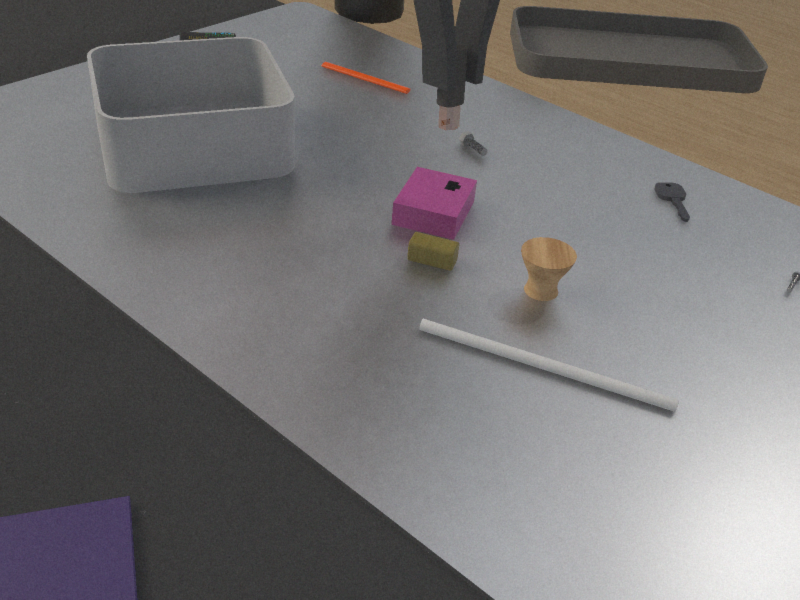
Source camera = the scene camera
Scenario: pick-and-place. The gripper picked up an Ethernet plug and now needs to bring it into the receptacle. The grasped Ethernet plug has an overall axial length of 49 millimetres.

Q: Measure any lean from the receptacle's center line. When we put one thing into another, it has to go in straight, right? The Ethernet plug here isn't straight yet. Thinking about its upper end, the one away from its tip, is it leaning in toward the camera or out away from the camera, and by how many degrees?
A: Out away from the camera, 8 degrees.

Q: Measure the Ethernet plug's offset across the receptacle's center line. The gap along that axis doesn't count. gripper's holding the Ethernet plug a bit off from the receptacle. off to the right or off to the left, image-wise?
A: to the left

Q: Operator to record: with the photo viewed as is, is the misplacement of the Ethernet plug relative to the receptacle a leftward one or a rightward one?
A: Leftward

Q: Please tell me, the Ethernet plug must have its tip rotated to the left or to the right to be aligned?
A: To the left.

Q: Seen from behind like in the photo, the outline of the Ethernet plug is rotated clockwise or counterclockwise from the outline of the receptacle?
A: clockwise

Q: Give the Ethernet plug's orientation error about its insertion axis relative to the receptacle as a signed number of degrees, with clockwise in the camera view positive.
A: 30°

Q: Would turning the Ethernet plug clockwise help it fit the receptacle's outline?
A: No.
